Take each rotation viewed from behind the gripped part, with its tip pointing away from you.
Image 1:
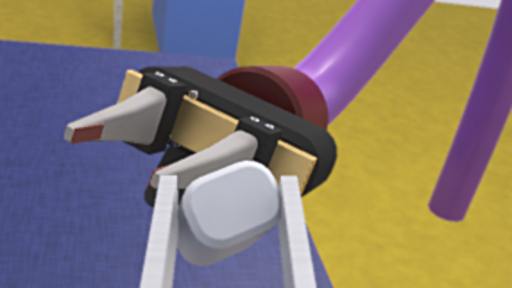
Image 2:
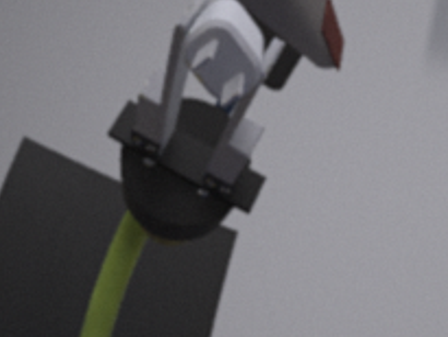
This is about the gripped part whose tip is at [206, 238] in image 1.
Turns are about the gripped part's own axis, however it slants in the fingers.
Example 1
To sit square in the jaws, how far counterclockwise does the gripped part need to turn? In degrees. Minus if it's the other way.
-25
